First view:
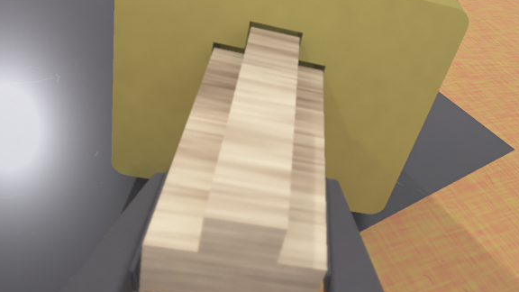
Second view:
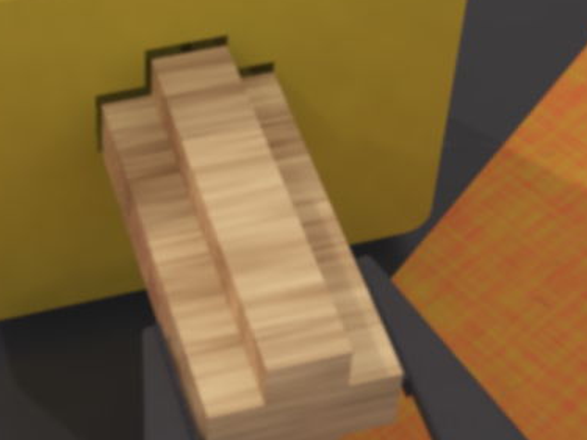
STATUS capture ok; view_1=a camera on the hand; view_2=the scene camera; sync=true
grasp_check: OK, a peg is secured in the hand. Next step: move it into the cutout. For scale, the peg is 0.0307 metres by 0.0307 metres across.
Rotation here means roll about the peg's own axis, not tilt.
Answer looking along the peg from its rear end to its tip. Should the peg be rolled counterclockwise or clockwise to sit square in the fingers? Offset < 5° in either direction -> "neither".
counterclockwise
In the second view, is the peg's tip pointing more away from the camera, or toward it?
away
